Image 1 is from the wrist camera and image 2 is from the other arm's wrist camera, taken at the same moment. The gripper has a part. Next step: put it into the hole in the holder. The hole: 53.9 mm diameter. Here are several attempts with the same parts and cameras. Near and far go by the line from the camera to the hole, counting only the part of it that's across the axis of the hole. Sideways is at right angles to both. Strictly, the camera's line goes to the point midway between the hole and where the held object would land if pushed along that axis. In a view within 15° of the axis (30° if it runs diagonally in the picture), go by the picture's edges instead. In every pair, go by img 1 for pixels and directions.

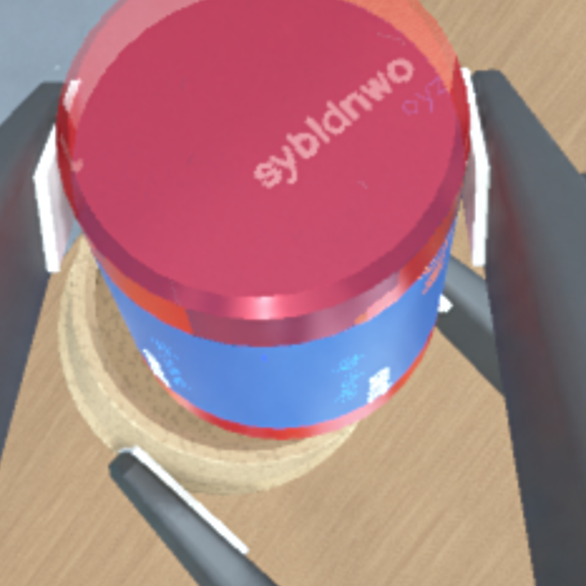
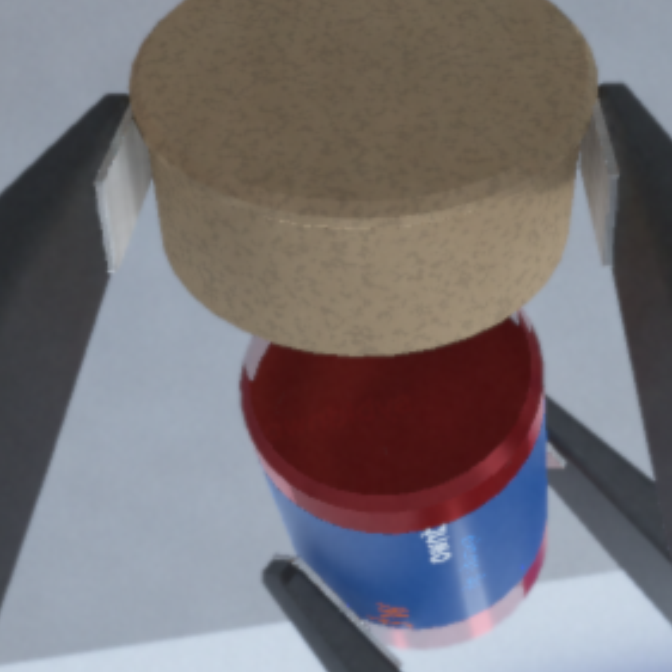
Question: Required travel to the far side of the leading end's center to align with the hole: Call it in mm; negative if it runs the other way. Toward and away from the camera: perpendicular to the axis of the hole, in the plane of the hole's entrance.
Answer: 5
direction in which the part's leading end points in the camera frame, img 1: [0.09, 0.33, 0.94]

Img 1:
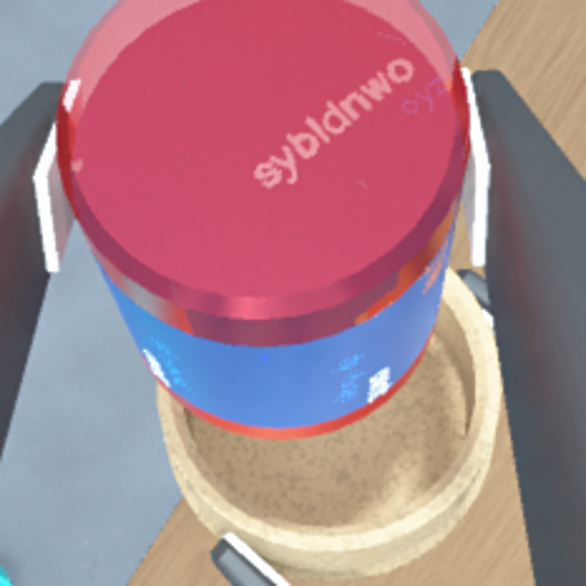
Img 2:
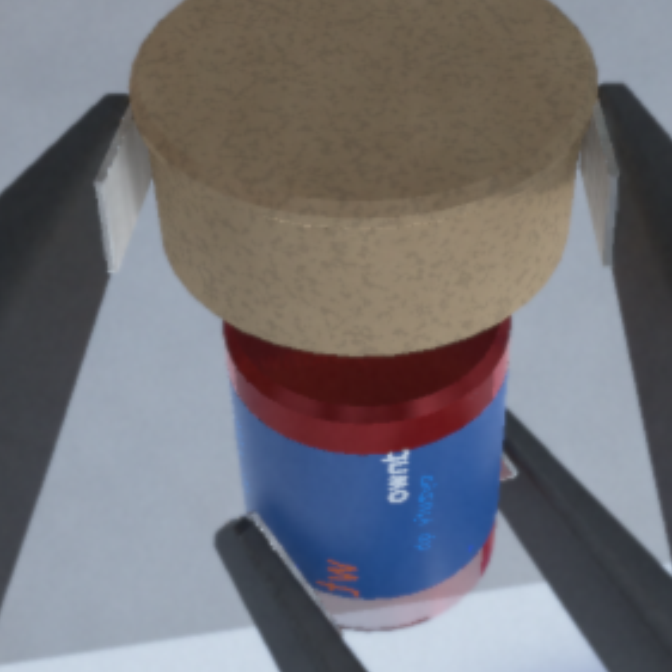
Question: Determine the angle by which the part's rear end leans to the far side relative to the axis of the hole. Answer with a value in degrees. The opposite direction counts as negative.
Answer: -1
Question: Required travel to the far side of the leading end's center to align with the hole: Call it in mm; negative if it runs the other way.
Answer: -7
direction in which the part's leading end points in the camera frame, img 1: [0.09, 0.33, 0.94]

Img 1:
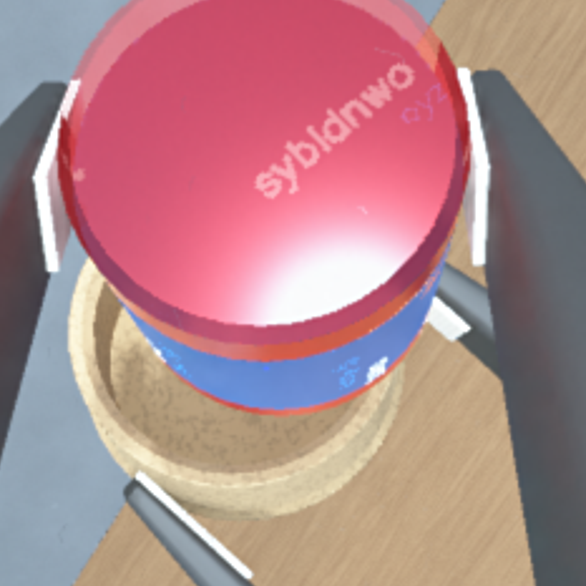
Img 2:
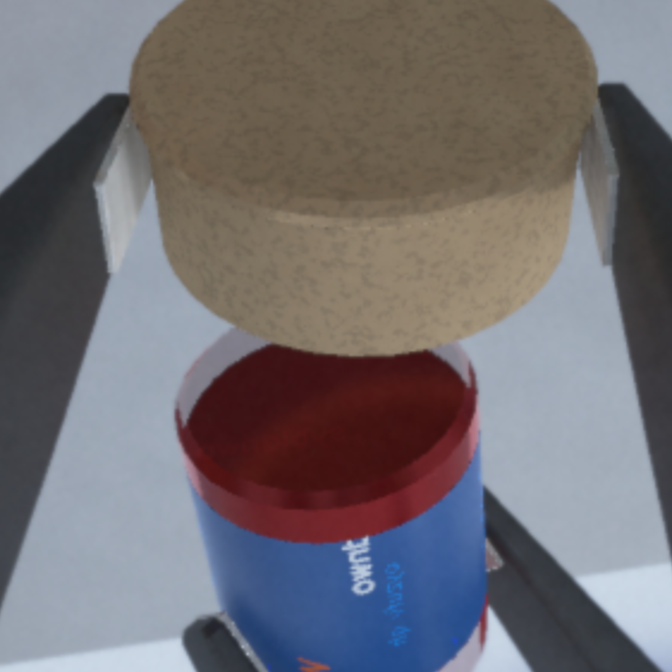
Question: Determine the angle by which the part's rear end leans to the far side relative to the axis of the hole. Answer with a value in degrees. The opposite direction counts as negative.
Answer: -6
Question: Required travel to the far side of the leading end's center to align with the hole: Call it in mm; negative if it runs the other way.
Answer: 2
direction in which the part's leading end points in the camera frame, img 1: [0.09, 0.23, 0.97]

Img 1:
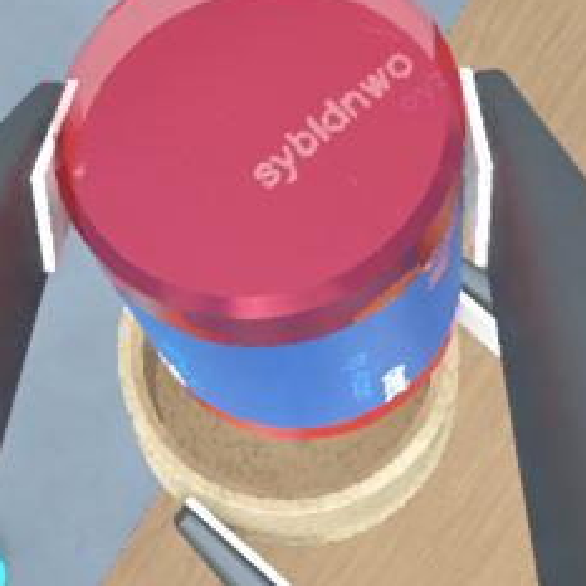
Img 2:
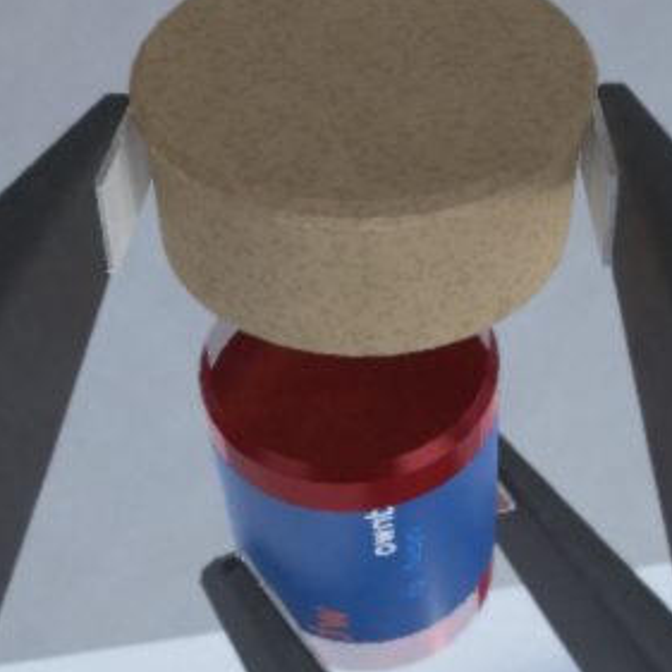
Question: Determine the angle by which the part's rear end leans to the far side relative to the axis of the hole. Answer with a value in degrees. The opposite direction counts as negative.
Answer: 0
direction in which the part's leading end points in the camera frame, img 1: [0.16, 0.33, 0.93]
